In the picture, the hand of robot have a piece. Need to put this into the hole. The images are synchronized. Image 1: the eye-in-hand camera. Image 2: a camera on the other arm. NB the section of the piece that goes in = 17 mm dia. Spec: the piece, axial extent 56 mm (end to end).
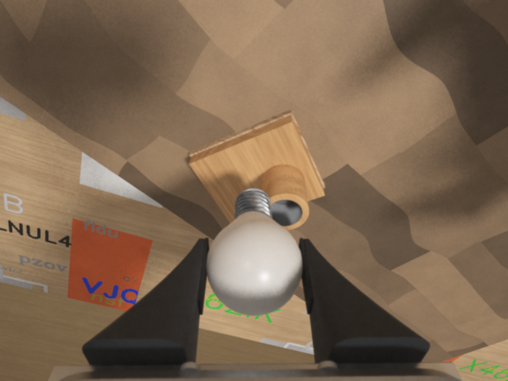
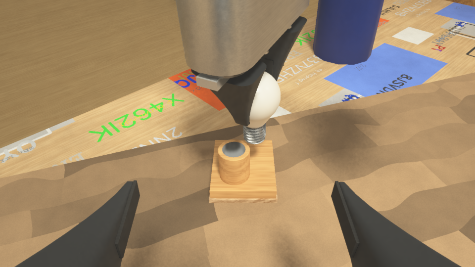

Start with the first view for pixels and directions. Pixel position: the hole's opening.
(284, 213)

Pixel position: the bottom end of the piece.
(252, 201)

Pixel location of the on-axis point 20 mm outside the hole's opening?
(286, 242)

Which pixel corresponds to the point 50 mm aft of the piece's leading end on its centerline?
(255, 290)

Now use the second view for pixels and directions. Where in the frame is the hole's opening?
(233, 149)

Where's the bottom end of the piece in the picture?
(254, 137)

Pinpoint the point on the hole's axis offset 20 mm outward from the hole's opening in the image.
(233, 128)

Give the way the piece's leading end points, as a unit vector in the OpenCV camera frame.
[0.04, 0.74, 0.67]

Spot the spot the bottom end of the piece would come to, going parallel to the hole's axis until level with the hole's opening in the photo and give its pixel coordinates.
(254, 140)

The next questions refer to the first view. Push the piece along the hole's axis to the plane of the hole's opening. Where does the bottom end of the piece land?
(253, 197)

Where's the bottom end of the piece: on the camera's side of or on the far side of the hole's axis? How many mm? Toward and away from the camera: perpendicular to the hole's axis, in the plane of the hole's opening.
camera's side, 10.2 mm

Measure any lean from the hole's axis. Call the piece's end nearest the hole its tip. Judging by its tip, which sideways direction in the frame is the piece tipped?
Left

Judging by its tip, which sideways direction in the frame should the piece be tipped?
Right

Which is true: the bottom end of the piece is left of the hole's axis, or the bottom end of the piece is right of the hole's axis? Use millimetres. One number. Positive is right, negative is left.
-15.4
